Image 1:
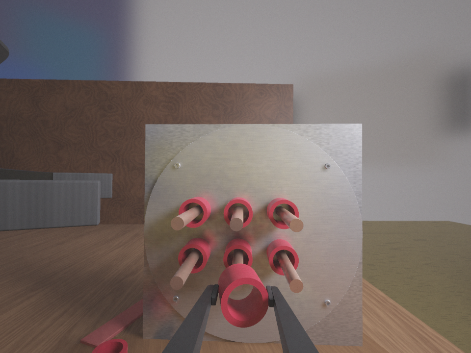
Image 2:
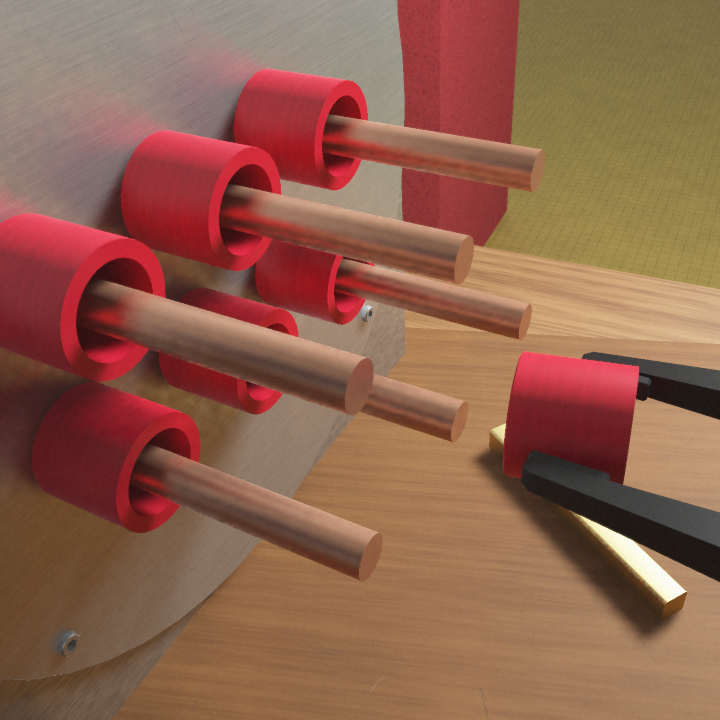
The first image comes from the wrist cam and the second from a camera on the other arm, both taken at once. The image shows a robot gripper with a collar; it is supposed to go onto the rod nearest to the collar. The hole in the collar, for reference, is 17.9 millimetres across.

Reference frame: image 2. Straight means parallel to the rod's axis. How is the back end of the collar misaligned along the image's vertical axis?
Tilted up
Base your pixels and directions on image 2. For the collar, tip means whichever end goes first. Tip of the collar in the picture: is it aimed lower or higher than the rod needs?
lower
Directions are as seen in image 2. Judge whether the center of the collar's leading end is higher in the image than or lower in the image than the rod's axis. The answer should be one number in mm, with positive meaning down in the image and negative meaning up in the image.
-4.8
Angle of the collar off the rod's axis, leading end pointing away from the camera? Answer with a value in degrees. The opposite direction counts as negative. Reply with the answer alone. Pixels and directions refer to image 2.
-7
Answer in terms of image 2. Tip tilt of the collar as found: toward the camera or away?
As found, the tip is tilted 7° toward the camera.
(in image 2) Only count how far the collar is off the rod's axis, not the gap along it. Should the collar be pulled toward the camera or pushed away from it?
pushed
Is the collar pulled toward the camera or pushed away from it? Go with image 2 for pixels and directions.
pulled
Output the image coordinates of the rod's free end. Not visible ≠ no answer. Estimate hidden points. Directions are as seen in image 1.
(235, 284)
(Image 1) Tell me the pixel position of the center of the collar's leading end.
(238, 284)
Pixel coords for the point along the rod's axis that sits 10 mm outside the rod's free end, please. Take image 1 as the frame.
(235, 292)
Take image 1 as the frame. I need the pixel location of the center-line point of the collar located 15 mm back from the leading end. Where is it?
(242, 296)
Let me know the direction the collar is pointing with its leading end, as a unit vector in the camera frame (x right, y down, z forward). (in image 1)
[-0.14, 0.04, 0.99]
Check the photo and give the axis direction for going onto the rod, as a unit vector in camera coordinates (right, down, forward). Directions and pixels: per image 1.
[0.04, 0.02, 1.00]
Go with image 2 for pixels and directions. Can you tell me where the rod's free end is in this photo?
(459, 422)
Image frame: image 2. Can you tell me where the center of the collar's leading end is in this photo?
(514, 413)
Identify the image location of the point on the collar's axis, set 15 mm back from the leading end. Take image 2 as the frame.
(594, 425)
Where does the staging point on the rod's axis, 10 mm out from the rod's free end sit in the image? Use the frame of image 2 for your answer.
(507, 436)
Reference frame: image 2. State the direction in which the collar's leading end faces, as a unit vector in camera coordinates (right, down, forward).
[-0.95, -0.14, 0.29]
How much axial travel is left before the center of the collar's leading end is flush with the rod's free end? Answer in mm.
10.5 mm
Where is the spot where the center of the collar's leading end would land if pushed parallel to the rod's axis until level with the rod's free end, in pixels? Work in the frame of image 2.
(463, 398)
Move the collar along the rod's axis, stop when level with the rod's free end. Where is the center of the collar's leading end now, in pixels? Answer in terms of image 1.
(238, 276)
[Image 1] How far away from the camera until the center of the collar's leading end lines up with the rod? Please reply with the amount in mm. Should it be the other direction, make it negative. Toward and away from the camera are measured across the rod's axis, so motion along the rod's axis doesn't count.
5.0
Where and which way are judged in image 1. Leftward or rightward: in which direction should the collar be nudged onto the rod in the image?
Leftward
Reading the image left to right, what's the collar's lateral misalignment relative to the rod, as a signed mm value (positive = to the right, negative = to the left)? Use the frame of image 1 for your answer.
+1.5 mm
